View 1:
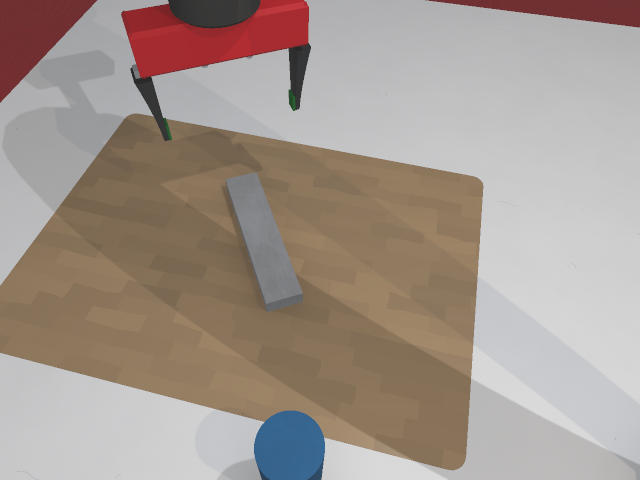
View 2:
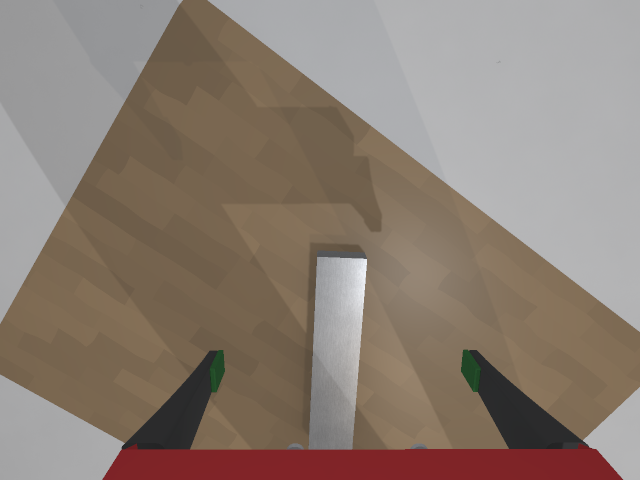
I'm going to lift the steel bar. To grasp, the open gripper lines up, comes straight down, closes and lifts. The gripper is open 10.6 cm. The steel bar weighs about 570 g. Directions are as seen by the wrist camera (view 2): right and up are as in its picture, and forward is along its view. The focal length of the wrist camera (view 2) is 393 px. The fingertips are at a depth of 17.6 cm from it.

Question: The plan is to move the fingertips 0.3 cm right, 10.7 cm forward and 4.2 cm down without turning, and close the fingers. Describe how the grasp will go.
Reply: It's held firmly, and lifts cleanly.

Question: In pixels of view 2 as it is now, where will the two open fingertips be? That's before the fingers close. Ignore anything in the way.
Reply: (265, 372) and (412, 372)

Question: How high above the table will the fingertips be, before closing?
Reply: 0.9 cm

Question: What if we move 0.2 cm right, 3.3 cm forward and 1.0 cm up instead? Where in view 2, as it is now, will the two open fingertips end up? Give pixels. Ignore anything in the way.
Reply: (243, 322) and (442, 322)

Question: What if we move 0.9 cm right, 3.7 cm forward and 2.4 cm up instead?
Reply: (258, 295) and (453, 295)

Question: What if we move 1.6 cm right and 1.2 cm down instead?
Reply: (259, 386) and (496, 386)

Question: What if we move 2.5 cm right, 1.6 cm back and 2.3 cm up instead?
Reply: (275, 317) and (537, 317)

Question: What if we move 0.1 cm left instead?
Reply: (223, 360) and (460, 360)

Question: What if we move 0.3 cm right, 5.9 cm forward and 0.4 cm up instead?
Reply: (254, 323) and (431, 323)

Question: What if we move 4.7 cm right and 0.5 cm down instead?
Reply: (328, 371) and (566, 370)
